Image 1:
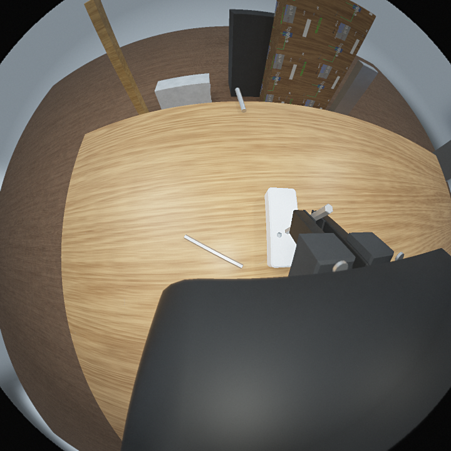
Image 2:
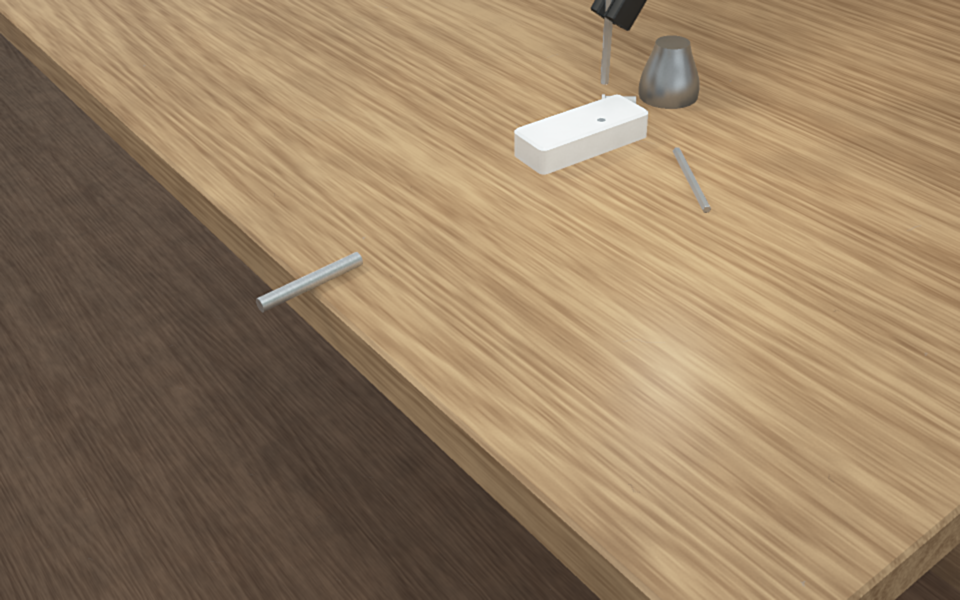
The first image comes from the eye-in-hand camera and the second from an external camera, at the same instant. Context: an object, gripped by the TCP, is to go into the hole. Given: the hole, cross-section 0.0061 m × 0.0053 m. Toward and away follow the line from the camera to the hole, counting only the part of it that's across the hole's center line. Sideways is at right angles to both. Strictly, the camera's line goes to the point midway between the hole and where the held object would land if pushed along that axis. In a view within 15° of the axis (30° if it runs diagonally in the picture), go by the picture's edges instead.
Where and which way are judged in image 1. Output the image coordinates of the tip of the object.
(287, 231)
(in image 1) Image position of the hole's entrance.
(279, 234)
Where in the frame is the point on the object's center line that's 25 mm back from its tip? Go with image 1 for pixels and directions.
(298, 225)
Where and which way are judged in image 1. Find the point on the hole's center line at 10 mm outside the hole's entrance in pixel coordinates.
(282, 233)
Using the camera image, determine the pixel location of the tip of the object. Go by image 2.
(604, 82)
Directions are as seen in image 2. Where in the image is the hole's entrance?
(601, 119)
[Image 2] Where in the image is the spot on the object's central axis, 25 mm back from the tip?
(606, 43)
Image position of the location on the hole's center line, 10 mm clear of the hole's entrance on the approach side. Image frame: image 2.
(602, 105)
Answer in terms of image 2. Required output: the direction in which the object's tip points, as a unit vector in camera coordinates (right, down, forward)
[0.01, 0.78, 0.62]
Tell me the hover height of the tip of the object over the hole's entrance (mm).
25
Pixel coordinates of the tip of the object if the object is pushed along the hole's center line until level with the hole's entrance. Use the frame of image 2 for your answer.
(602, 120)
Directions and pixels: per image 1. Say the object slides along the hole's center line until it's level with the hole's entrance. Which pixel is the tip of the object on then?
(278, 235)
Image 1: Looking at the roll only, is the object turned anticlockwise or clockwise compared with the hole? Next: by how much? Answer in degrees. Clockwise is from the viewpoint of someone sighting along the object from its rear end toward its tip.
Unclear from this view: somewhere between 23° clockwise and 21° anticlockwise. I'd look again from closer, or from another side.
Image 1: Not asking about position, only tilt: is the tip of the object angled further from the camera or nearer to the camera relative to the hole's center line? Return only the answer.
Further
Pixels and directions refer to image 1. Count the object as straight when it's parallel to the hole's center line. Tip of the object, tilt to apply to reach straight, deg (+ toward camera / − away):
2°
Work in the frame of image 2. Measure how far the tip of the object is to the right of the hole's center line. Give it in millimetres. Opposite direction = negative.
+1
